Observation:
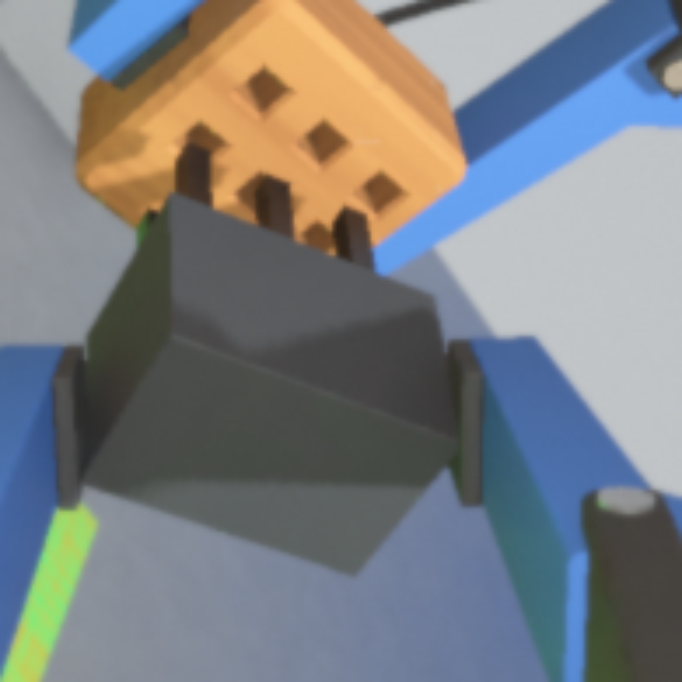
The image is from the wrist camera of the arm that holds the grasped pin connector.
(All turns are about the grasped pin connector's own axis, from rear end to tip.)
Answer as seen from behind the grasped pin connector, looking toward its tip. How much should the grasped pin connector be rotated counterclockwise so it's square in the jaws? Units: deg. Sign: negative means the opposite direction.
29
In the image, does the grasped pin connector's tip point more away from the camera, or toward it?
away
